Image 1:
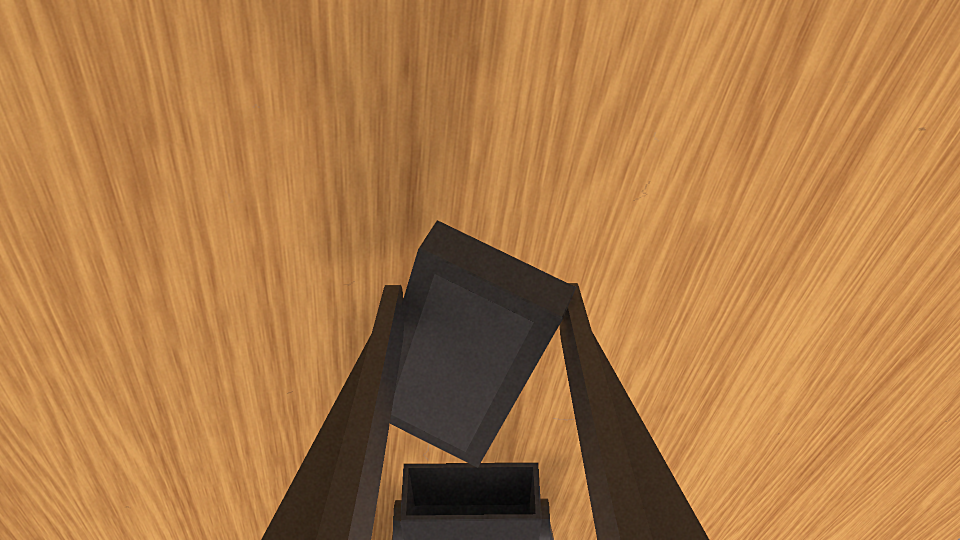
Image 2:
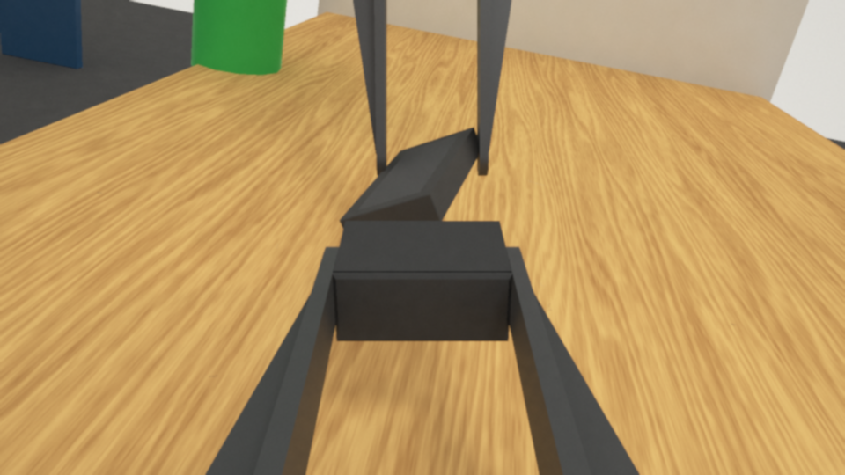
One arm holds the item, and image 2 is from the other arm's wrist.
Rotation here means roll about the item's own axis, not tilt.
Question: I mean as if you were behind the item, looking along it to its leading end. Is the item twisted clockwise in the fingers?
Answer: yes
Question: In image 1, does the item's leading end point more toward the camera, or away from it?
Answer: away
